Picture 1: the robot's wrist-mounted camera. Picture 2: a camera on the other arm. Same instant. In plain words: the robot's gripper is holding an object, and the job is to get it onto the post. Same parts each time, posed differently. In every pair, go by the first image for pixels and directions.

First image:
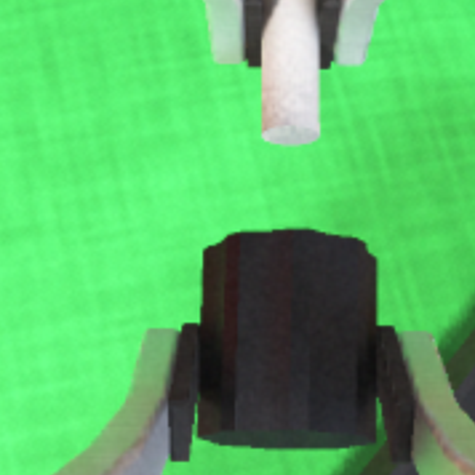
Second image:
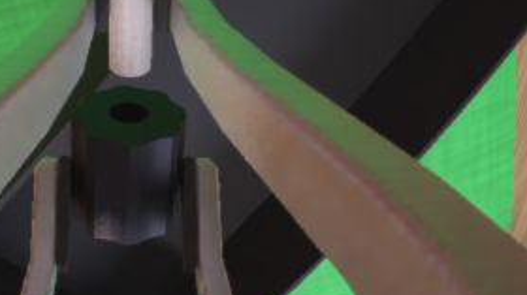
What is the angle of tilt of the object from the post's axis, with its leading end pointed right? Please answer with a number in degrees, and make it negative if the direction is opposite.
1

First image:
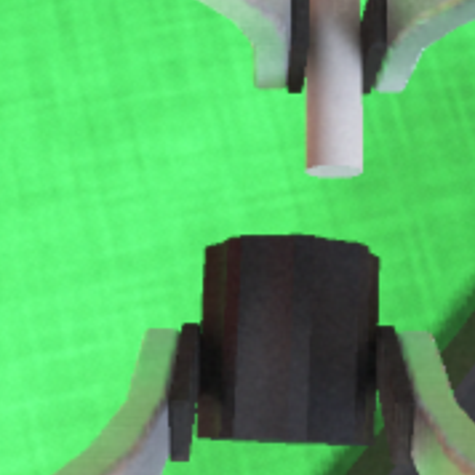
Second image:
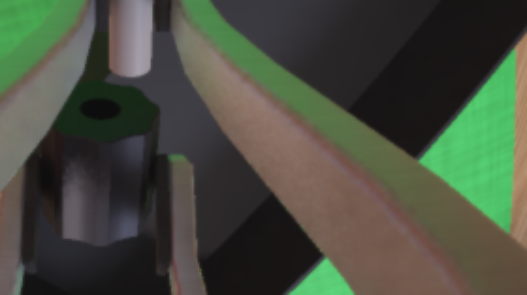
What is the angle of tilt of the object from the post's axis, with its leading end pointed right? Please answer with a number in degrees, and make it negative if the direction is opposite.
2
